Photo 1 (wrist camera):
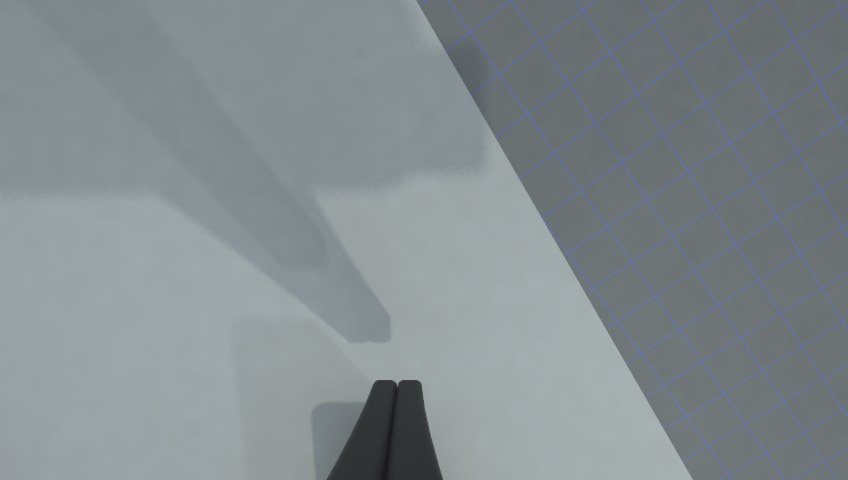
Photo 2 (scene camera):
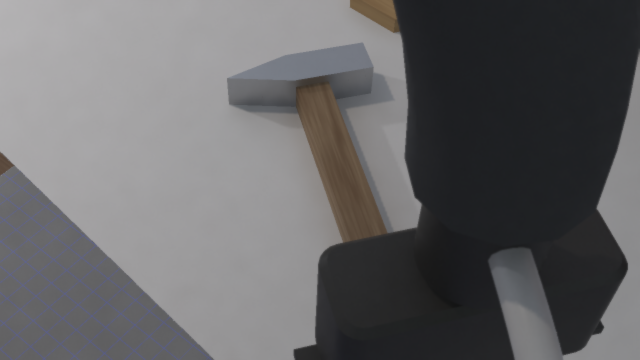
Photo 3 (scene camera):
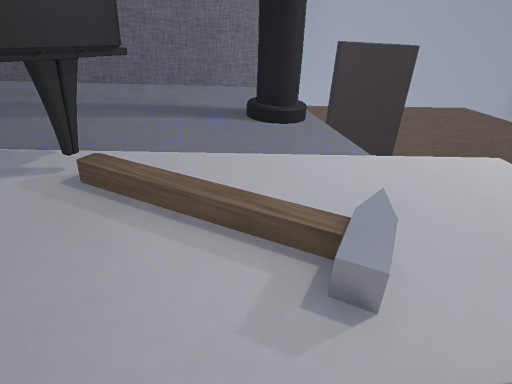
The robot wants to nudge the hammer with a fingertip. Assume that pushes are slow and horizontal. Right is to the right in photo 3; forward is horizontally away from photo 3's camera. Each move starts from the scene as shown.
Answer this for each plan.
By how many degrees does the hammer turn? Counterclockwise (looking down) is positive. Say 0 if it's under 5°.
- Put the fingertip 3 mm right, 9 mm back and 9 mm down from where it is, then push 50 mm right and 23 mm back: 0
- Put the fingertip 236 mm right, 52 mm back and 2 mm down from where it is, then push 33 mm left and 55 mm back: 0
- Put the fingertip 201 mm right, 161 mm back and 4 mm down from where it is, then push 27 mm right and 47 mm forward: 26
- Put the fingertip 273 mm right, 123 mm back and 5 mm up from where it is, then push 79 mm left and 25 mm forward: 0
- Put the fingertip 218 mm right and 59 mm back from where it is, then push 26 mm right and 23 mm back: -22
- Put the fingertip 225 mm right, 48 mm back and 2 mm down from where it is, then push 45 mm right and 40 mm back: -37
